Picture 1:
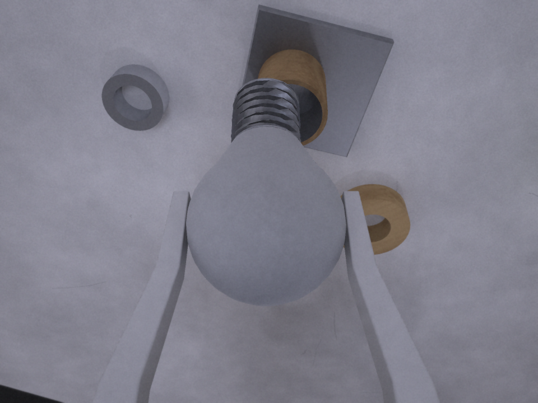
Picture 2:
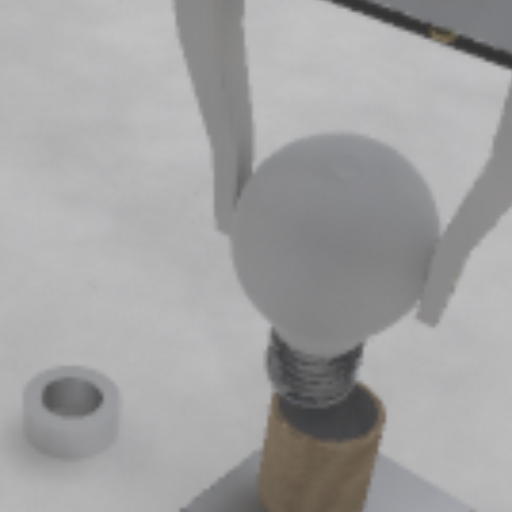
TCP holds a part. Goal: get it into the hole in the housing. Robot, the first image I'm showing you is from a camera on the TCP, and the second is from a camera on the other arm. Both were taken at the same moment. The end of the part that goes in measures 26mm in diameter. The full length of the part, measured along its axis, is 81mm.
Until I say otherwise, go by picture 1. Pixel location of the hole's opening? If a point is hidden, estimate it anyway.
[288, 115]
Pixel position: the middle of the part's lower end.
[266, 102]
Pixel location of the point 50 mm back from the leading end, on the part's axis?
[266, 208]
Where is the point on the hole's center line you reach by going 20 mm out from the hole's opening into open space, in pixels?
[286, 140]
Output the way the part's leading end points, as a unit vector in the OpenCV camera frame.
[0.00, -0.82, 0.57]
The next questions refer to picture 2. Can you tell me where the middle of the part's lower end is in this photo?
[311, 371]
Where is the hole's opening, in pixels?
[328, 407]
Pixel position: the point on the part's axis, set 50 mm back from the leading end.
[331, 255]
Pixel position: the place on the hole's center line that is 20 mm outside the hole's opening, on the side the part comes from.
[340, 349]
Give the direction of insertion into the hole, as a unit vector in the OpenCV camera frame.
[-0.06, 0.76, 0.64]
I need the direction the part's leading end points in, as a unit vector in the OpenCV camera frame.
[0.01, 0.55, 0.83]
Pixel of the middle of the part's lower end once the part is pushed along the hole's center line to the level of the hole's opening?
[309, 381]
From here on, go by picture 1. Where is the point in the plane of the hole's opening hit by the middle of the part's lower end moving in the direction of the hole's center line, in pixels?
[266, 98]
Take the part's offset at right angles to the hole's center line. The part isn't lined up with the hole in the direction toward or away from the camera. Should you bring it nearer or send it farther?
Farther
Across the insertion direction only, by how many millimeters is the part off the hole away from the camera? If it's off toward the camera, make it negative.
-6 mm
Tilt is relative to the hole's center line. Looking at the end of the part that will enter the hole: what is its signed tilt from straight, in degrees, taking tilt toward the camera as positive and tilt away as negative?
15.8°
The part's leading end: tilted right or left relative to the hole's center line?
Left
